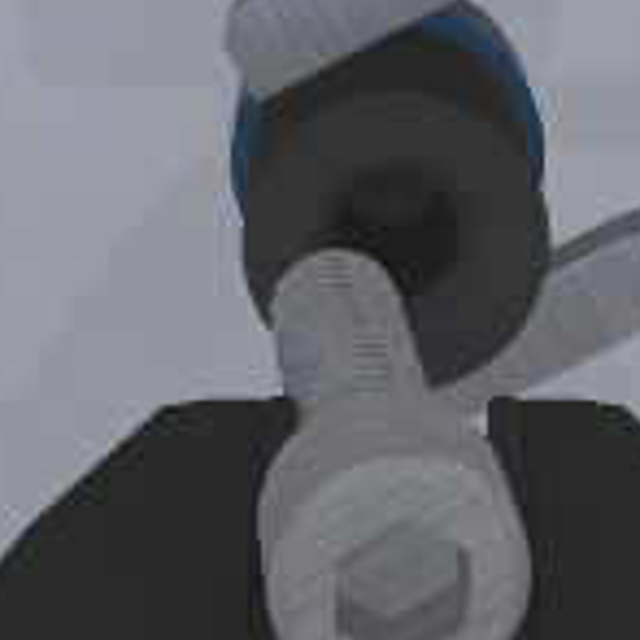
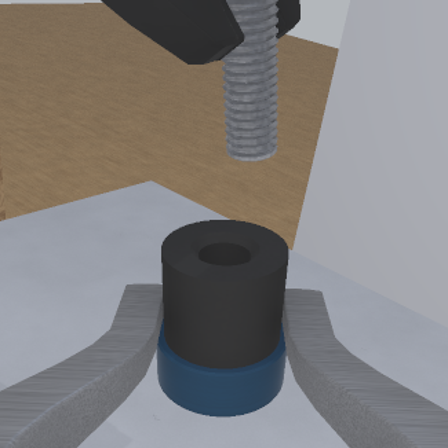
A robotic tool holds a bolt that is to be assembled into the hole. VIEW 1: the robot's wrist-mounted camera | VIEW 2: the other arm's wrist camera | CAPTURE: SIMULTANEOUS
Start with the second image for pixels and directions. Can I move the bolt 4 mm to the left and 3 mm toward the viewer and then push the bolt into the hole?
Not yet. Swing the bolt's tail end 5 degrees to the right and 4 degrees away from the viewer, pivoting on its tip. Then make that move, and guide it straight in.
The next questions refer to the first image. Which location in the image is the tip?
(334, 309)
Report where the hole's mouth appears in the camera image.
(396, 243)
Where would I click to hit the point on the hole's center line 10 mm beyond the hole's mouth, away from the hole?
(402, 301)
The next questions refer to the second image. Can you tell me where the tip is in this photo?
(251, 151)
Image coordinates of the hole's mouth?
(225, 248)
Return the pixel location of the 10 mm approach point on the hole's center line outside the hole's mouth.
(227, 190)
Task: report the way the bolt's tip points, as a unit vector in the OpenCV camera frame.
[0.07, 0.76, 0.64]
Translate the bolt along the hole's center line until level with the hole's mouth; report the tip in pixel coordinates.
(246, 240)
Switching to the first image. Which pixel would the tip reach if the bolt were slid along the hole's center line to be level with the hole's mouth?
(333, 219)
